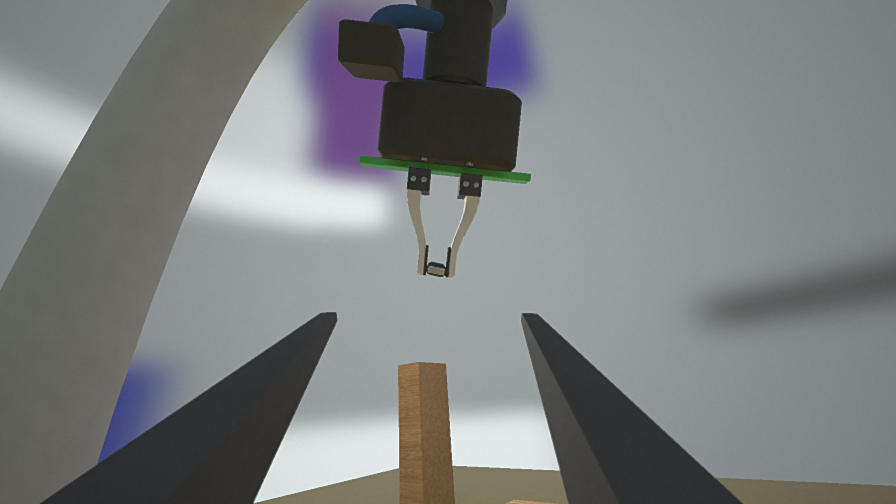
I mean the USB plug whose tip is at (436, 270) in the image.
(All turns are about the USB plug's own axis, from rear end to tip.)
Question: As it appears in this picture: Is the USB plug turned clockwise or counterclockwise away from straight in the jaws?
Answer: Clockwise
